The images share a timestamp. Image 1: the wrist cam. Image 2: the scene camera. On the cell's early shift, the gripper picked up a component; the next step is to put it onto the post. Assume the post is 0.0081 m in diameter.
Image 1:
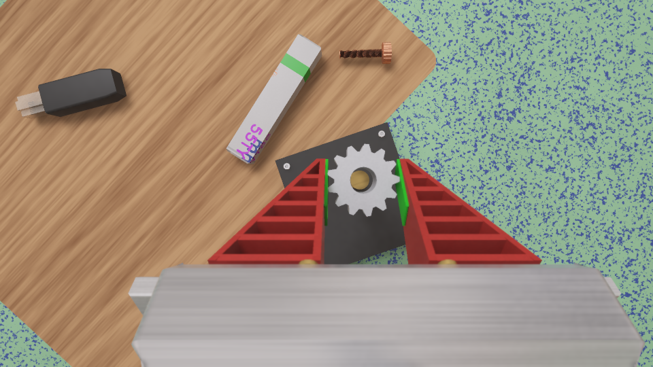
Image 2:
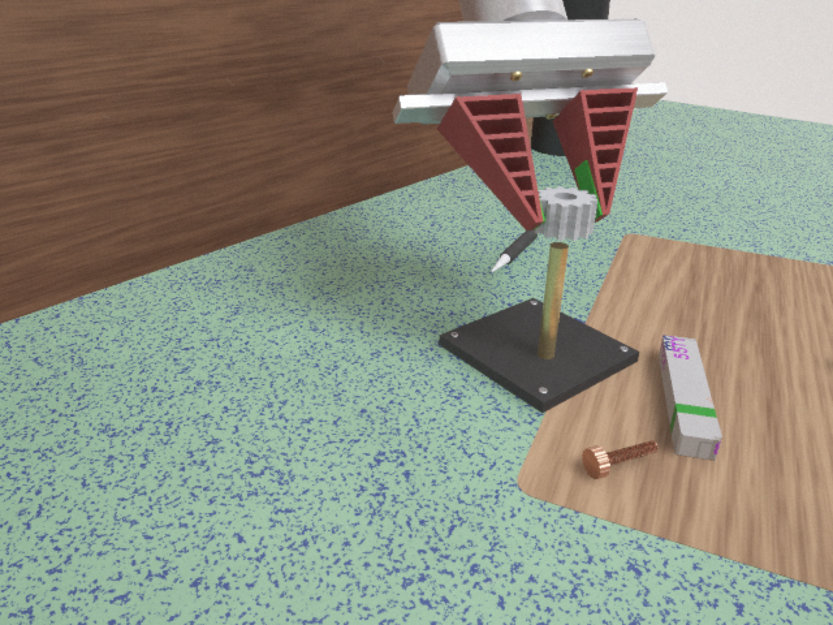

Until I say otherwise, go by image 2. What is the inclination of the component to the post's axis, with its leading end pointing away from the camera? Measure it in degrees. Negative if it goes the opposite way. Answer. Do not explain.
0
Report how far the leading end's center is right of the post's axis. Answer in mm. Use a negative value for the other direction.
0.1
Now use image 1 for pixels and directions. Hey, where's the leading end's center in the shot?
x=360, y=180
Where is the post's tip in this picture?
x=359, y=179
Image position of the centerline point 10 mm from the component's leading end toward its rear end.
x=362, y=180
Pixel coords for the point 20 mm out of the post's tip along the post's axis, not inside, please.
x=363, y=179
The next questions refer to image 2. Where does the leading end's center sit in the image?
x=561, y=229
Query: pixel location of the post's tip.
x=559, y=245
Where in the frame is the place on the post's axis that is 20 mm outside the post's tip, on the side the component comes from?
x=564, y=202
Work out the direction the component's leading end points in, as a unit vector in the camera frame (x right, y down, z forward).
[-0.01, 0.89, 0.46]
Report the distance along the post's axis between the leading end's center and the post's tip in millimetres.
7.6 mm
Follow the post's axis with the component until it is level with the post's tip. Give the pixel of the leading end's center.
x=559, y=245
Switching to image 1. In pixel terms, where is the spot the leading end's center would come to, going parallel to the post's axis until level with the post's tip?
x=359, y=180
